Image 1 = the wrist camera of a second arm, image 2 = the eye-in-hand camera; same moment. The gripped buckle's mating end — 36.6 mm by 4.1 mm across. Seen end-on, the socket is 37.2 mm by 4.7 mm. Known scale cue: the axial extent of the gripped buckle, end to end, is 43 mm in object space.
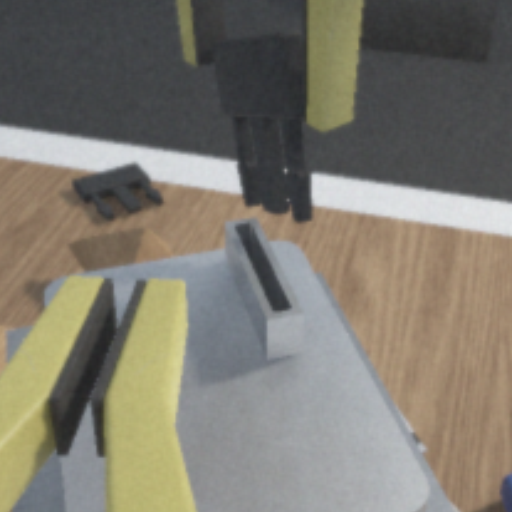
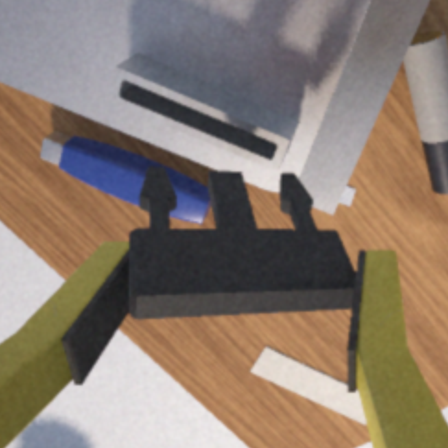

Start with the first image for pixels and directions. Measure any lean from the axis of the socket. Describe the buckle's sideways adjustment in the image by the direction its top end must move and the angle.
Right, 7.7°
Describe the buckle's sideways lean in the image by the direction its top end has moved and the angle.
Left, 7.7°
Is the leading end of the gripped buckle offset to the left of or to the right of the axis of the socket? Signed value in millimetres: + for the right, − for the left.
+4.0
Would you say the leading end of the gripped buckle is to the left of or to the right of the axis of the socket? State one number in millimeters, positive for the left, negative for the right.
-4.0
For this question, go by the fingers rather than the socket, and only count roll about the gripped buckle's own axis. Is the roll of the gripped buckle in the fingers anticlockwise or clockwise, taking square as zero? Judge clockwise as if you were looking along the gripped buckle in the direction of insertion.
clockwise
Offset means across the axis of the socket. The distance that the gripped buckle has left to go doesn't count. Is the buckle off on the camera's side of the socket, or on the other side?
the other side
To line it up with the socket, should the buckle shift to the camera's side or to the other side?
the camera's side
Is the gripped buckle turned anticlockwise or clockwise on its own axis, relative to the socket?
anticlockwise
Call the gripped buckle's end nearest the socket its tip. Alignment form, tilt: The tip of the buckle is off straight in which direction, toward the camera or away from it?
The tip is off straight by 21.6° toward the camera.
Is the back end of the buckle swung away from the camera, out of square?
Yes
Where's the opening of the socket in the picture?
(261, 264)
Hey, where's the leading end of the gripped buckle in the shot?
(276, 212)
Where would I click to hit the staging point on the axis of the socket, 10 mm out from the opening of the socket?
(260, 231)
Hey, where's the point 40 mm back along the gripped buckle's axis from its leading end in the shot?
(254, 51)
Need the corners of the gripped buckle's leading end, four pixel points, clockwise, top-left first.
(243, 206), (257, 203), (314, 219), (299, 223)
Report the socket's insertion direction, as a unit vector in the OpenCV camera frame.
[-0.03, 0.80, 0.60]
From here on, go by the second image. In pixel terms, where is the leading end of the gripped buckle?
(224, 177)
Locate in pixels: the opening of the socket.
(199, 121)
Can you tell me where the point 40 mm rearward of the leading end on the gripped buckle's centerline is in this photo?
(251, 290)
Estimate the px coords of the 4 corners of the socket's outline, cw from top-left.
(122, 78), (278, 144), (272, 161), (118, 97)
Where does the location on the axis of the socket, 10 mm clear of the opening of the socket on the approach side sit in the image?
(185, 136)
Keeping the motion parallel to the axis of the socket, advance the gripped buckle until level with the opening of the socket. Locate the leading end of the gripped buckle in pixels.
(233, 164)
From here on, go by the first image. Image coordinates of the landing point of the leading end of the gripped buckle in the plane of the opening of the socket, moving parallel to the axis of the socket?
(276, 236)
